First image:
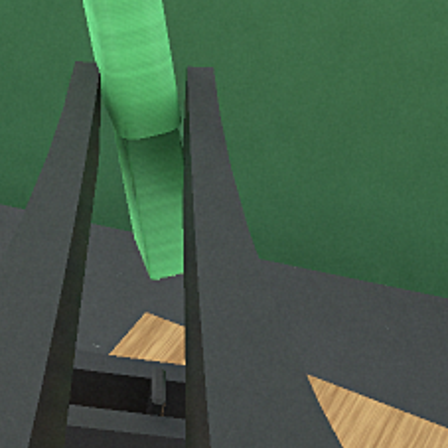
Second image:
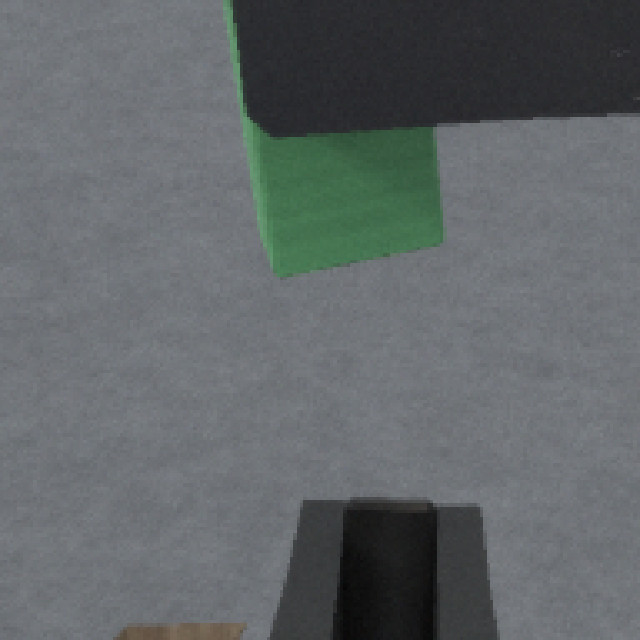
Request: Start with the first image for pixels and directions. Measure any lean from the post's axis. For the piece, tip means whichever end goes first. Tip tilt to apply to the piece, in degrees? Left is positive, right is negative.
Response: +17°

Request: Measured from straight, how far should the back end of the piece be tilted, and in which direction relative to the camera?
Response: 6°, toward the camera

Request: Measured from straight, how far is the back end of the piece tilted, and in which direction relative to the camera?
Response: 6°, away from the camera

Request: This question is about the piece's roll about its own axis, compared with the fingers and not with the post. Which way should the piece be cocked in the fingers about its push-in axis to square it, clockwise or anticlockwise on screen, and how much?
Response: clockwise, 13°

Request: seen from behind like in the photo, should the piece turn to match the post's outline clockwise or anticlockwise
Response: clockwise

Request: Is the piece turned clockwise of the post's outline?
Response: No.

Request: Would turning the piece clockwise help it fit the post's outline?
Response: Yes.

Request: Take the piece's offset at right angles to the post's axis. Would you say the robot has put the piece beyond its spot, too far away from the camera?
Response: Yes

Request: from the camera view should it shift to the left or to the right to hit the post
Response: to the right

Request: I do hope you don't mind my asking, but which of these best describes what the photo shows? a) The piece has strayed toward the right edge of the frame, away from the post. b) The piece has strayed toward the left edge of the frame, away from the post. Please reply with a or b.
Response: b

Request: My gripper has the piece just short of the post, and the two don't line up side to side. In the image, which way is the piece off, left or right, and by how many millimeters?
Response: Left, 2 mm
